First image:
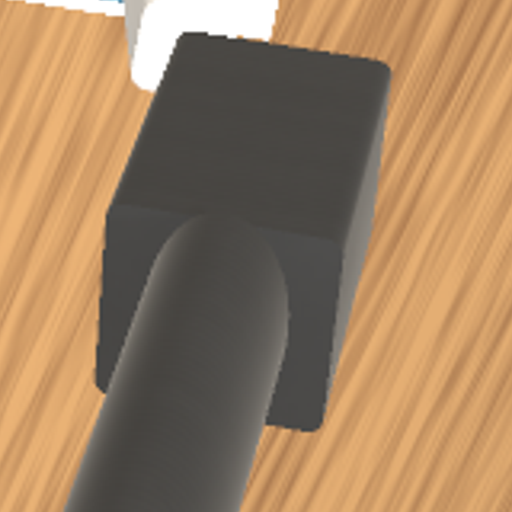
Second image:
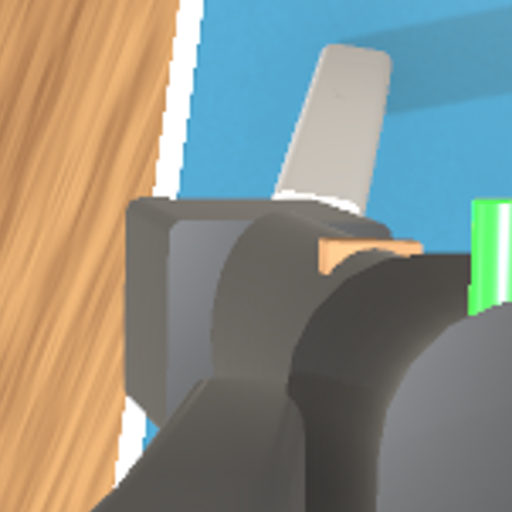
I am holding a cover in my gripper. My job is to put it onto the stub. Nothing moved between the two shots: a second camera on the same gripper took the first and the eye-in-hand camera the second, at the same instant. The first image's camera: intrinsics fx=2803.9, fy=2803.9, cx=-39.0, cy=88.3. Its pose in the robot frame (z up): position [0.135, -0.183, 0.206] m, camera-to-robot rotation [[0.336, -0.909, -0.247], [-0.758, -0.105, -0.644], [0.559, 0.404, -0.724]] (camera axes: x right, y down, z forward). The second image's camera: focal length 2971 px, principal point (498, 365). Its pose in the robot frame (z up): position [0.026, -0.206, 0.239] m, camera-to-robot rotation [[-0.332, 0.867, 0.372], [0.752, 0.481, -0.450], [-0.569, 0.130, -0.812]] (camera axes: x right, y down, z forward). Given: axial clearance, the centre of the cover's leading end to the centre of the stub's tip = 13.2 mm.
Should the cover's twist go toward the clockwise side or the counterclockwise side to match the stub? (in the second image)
clockwise
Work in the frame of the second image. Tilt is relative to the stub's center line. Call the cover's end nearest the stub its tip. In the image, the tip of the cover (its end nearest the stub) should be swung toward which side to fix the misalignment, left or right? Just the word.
right
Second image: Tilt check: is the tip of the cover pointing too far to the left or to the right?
left
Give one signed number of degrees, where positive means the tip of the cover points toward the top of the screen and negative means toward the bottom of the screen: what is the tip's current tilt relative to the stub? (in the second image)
-8
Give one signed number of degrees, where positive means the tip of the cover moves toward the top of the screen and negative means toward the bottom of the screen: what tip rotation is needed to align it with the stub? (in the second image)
8
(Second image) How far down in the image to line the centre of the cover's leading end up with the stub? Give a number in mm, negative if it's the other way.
-0.4
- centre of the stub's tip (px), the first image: (185, 58)
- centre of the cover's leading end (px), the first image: (275, 134)
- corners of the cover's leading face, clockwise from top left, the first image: (177, 25), (394, 59), (370, 241), (163, 205)
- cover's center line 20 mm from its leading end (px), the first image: (214, 324)
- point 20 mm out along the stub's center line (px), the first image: (207, 187)
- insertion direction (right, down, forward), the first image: [0.01, -0.38, 0.92]
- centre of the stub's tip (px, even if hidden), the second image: (309, 245)
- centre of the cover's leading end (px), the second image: (225, 299)
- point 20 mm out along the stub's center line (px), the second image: (289, 320)
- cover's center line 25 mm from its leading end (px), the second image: (297, 344)
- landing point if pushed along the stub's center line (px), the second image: (242, 250)
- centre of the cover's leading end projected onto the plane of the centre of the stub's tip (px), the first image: (256, 52)
